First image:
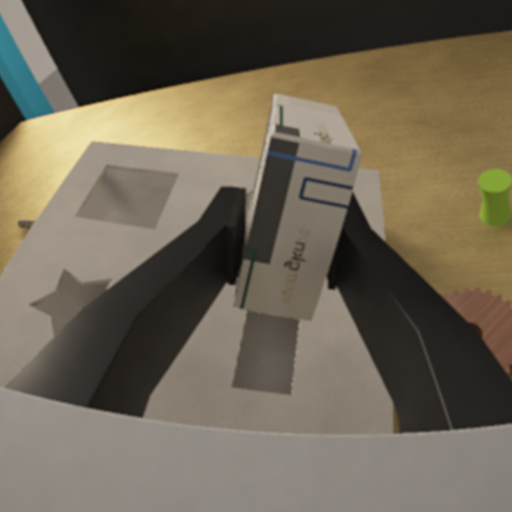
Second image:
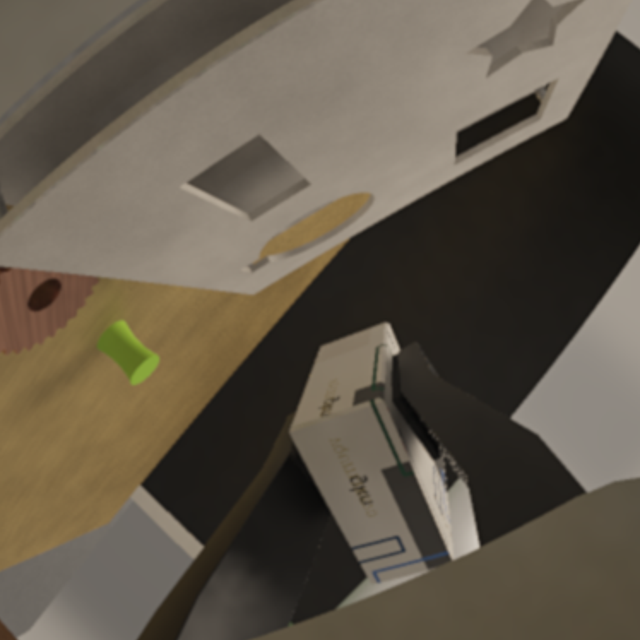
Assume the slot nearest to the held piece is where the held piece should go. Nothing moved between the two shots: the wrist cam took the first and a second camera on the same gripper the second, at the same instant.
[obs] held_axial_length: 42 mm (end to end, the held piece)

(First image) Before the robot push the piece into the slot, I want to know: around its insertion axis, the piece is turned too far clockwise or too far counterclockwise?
Too far counterclockwise

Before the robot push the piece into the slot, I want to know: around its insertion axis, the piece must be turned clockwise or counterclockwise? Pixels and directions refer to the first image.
Clockwise

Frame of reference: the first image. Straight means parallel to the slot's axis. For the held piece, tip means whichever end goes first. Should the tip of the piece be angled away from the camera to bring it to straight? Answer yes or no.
yes

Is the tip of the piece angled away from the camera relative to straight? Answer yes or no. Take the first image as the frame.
no

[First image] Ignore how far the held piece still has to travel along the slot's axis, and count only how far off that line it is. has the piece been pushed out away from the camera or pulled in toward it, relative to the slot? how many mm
pulled in toward the camera, 8.1 mm

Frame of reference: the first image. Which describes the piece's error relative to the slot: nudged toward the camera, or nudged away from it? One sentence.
It's nudged toward the camera.

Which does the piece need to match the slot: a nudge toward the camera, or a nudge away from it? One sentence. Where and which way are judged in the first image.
It needs a nudge away from the camera.

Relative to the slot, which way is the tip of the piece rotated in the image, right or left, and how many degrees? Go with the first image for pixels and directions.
Left, 9 degrees
